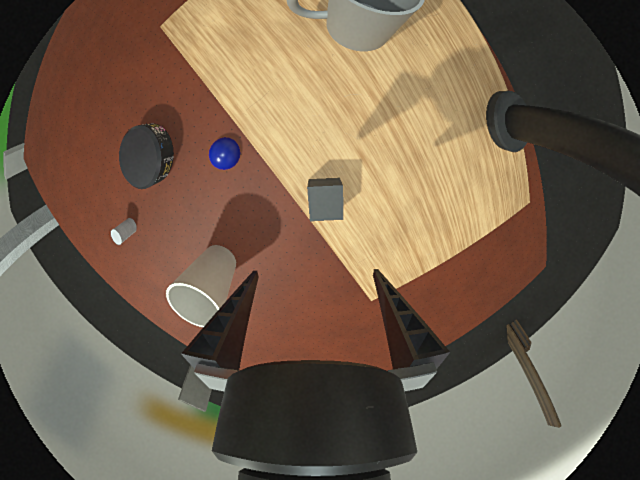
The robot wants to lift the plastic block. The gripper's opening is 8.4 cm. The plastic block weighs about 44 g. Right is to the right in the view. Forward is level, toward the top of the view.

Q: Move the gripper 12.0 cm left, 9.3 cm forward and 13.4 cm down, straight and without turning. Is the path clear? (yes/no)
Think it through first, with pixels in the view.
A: Path of the gripper's tip: [315, 273] to [217, 139]
Height above the table: 12.8 cm to -0.7 cm
After 19.3 cm, a finger hits the table at [254, 135].
Answer: no

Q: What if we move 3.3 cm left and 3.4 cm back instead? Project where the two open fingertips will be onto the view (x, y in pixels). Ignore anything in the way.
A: [229, 303] and [327, 305]

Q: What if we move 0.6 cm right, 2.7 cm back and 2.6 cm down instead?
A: [275, 279] and [369, 277]

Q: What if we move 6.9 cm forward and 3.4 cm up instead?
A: [219, 198] and [408, 195]

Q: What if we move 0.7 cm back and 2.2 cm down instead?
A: [265, 264] and [366, 263]
